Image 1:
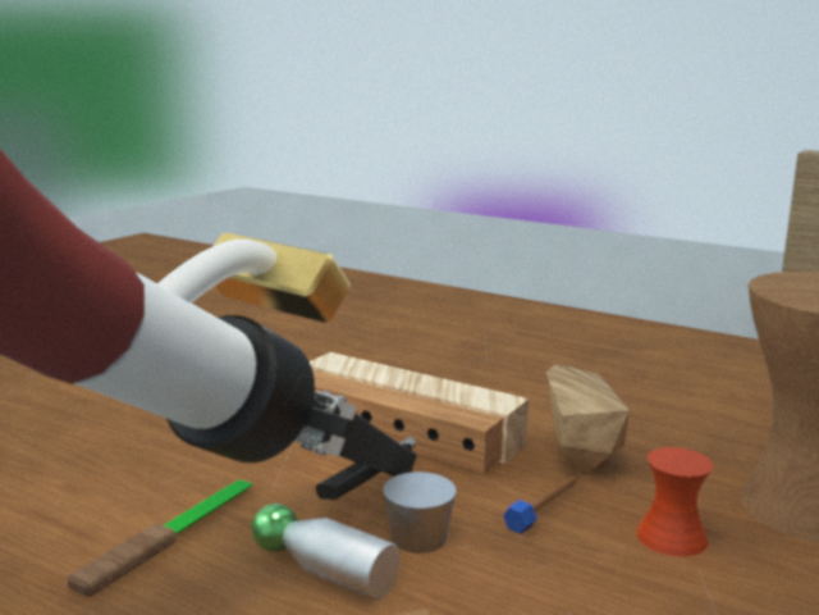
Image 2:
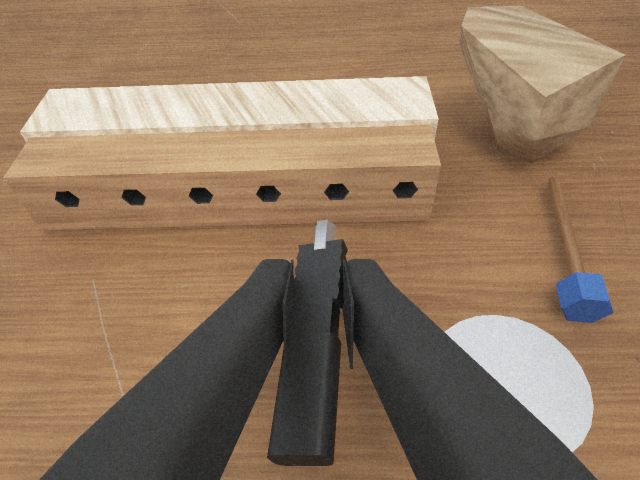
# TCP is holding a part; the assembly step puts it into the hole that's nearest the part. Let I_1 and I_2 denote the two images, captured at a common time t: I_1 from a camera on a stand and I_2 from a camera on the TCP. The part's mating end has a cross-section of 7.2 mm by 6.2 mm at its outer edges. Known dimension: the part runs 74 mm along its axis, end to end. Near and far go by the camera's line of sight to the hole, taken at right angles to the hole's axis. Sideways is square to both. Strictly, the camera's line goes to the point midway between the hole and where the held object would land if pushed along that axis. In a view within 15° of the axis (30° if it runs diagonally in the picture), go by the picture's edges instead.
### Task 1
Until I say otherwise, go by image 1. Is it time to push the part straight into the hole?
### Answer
No. Swing the part's rear end 3° toward the bottom of the picture and 4° nearer to the camera, pivoting on its tip. Twist it 16° clockwise, as seen from its rear end. Shift the part 3.2 mm toward the bottom of the picture and 2.7 mm nearer to the camera. Then push it straight in.
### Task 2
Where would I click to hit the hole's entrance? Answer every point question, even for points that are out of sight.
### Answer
(432, 434)
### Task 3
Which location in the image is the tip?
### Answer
(411, 442)
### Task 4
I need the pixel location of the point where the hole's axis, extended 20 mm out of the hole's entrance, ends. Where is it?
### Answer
(415, 446)
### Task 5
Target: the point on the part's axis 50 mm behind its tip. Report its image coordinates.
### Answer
(356, 474)
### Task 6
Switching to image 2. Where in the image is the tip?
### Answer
(325, 226)
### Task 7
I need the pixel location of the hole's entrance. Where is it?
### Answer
(336, 192)
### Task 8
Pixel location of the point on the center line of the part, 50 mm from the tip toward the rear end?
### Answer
(310, 364)
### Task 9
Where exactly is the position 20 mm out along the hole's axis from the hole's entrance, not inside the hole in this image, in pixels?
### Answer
(338, 233)
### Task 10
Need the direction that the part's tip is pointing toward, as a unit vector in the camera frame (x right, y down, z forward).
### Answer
[0.09, -0.76, 0.64]
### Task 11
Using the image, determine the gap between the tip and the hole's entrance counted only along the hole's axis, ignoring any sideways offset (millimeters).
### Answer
17.1 mm
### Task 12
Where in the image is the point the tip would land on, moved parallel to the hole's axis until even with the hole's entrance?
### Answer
(324, 191)
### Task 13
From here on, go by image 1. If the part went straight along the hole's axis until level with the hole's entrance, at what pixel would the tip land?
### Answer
(427, 432)
